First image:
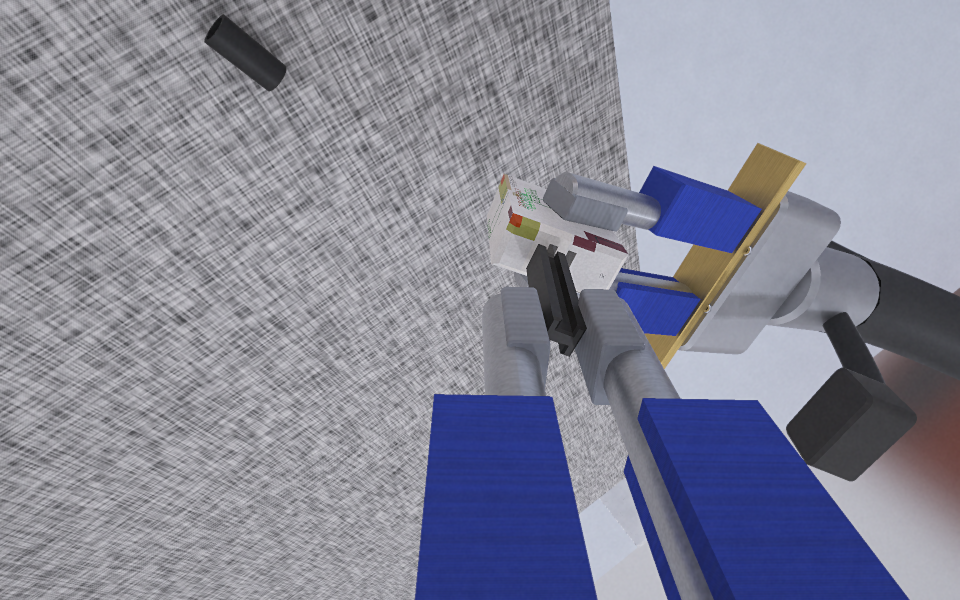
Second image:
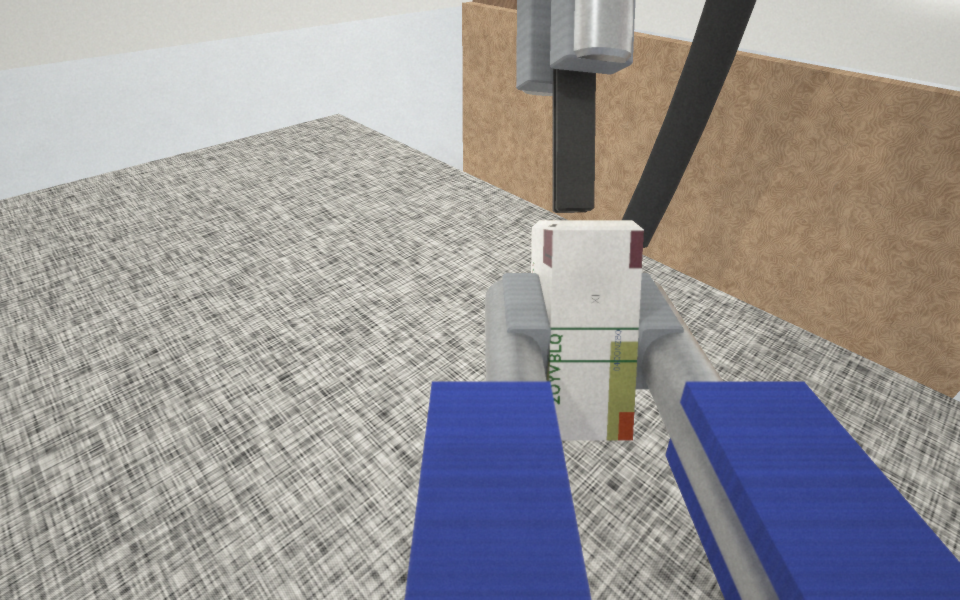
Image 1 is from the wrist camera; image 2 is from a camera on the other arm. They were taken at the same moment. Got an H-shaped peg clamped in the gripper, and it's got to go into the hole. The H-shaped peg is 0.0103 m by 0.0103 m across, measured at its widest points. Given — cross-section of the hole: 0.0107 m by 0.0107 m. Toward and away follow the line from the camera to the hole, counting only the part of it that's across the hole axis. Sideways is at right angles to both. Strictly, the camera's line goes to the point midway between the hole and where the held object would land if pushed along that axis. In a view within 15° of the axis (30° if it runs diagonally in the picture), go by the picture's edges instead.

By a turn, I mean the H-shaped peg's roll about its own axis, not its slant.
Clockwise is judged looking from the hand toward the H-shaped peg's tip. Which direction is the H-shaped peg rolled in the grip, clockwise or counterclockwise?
Clockwise
